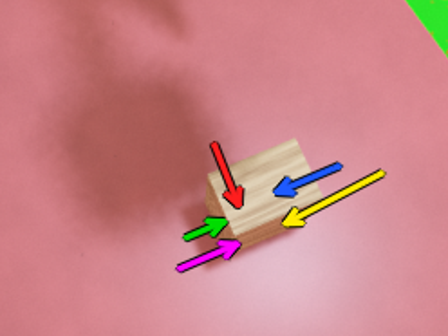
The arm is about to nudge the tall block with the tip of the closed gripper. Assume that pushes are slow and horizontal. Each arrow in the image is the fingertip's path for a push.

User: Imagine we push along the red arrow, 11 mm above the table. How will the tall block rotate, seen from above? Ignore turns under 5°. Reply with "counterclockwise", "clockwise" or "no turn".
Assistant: counterclockwise
